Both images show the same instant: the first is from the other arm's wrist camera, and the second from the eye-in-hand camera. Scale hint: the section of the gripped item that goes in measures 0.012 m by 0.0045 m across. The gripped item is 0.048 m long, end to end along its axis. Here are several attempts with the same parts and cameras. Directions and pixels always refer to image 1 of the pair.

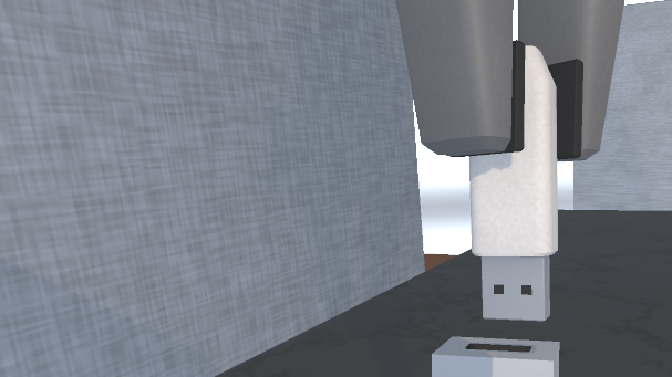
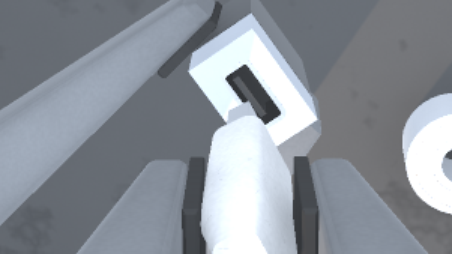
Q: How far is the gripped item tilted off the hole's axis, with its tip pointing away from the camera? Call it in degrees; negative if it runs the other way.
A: 0
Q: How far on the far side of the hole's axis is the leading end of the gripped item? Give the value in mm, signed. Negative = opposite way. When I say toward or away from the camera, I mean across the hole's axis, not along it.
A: -4
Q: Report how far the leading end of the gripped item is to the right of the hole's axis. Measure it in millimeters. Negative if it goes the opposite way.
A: 3
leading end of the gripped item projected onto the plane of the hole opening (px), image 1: [516, 352]

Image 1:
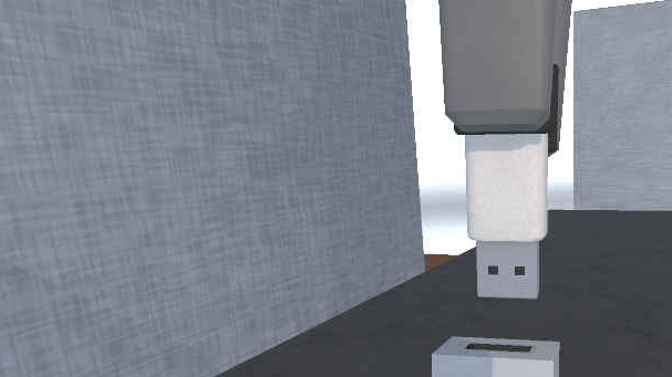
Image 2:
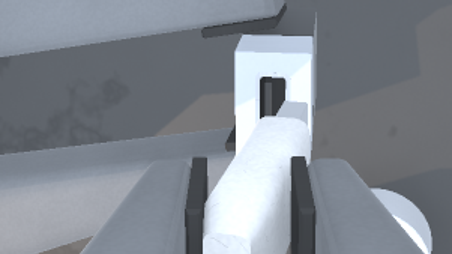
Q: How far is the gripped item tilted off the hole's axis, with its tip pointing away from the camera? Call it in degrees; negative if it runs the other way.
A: 7
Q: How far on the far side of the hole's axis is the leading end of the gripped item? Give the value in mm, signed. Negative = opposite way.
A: 5
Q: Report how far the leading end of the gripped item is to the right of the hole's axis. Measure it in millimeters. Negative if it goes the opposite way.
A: 2
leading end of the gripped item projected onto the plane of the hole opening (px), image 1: [508, 341]

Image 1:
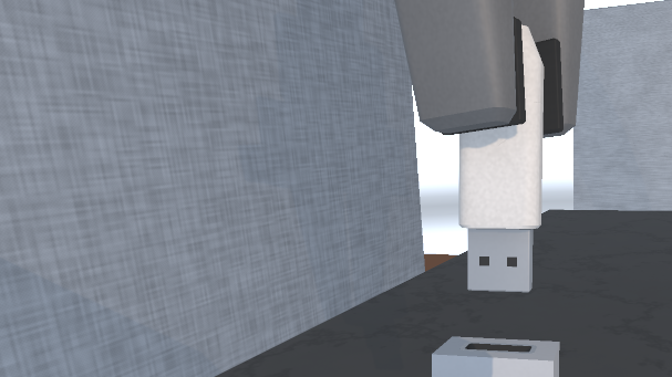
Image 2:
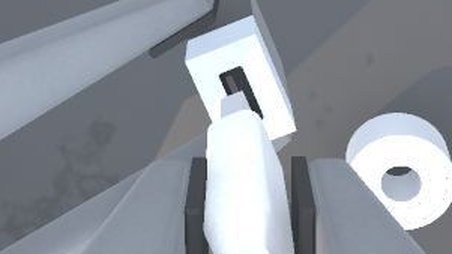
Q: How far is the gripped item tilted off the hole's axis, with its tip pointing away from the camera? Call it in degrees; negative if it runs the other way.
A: 0
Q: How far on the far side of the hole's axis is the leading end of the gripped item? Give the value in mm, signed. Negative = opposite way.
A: 0
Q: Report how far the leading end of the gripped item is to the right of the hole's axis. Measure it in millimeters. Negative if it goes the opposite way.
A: 0
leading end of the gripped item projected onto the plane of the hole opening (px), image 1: [499, 347]
